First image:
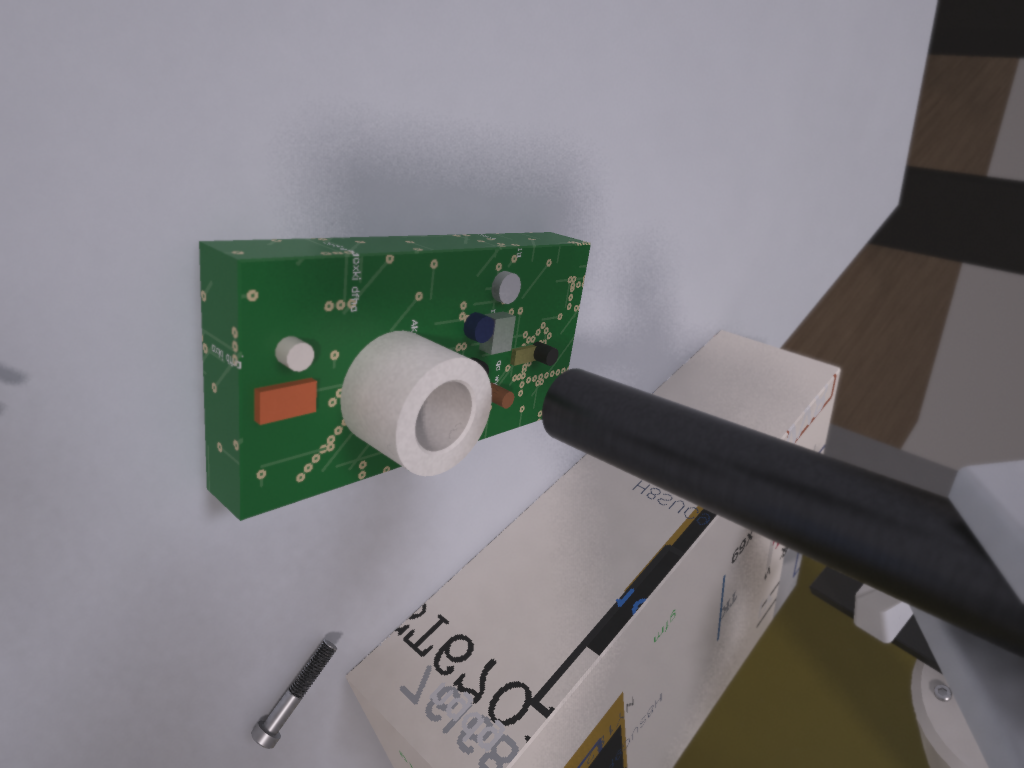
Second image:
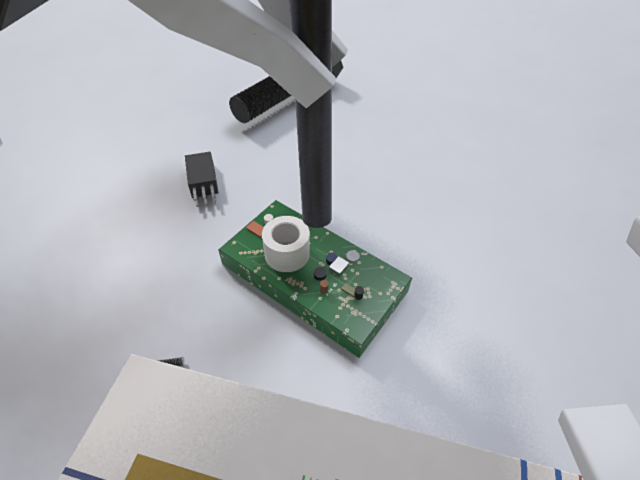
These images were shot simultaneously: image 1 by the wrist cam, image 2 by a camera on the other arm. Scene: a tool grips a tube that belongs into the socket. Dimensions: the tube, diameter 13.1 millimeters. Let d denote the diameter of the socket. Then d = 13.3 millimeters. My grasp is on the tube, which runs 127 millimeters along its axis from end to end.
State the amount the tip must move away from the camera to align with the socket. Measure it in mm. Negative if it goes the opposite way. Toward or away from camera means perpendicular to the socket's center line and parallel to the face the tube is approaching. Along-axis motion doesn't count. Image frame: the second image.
5.0
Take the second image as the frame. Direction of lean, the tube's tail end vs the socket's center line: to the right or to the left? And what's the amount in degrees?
Left, 1 degree
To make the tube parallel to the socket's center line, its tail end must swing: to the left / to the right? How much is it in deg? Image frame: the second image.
Right, 1 degree
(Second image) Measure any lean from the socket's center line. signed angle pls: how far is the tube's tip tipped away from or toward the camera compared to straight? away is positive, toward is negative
-8°
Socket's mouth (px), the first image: [446, 418]
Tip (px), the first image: [568, 404]
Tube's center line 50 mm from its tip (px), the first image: [859, 522]
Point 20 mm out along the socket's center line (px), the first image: [530, 464]
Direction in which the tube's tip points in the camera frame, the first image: [-0.66, -0.27, 0.70]
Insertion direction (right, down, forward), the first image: [-0.73, -0.34, 0.60]
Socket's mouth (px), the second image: [285, 233]
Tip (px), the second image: [317, 218]
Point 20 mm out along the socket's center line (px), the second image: [283, 203]
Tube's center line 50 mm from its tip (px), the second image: [313, 111]
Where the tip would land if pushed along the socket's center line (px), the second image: [316, 240]
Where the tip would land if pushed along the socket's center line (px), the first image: [506, 375]
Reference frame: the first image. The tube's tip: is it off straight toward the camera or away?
Away, by 8°.
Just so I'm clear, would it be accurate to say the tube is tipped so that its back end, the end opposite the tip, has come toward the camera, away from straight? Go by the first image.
Yes
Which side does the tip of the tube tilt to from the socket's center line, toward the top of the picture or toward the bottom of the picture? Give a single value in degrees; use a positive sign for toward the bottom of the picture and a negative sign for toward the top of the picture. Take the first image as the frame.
1
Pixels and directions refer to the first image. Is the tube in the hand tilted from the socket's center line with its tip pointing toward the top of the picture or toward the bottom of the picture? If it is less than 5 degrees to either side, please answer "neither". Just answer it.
neither
